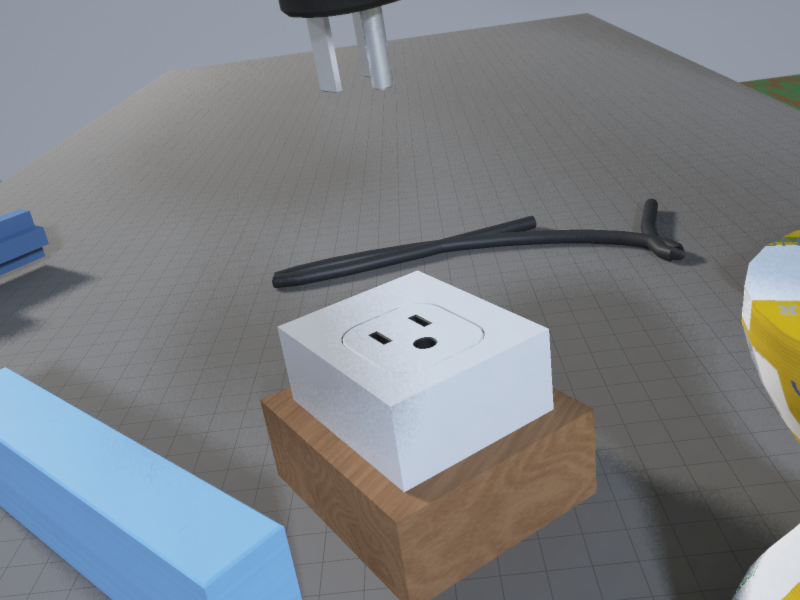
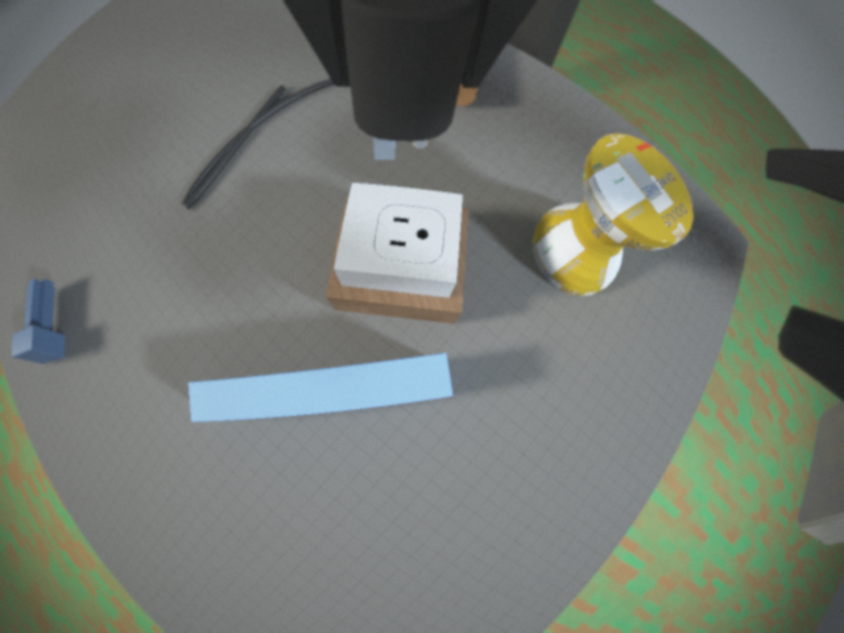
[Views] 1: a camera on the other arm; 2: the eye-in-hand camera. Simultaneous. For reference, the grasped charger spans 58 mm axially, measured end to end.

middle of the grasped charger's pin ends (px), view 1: (366, 86)
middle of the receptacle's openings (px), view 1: (411, 335)
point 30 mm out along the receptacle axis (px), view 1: (396, 226)
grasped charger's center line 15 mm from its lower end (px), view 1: (355, 17)
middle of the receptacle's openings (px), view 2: (410, 232)
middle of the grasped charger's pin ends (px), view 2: (401, 143)
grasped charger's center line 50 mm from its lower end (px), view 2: (409, 10)
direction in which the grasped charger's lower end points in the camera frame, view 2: [-0.08, 0.19, 0.98]
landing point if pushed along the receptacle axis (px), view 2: (400, 230)
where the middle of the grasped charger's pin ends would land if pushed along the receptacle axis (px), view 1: (402, 329)

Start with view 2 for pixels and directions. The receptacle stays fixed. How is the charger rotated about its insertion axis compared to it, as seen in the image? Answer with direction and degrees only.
counterclockwise 6.7 degrees

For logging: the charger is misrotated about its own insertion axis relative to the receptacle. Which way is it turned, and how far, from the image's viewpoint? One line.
counterclockwise 6.7 degrees

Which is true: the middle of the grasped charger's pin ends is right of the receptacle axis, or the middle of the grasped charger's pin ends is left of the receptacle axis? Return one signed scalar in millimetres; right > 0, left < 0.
-4.7

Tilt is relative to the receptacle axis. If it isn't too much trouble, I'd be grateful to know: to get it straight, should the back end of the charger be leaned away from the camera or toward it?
Away

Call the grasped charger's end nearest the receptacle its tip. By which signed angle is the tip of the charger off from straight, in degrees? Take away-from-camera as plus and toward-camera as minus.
+2.7°

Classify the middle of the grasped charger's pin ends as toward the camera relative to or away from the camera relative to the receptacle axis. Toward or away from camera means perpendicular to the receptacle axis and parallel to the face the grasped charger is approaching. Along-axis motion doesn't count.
away

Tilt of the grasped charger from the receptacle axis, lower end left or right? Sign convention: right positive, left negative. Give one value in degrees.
-1.1
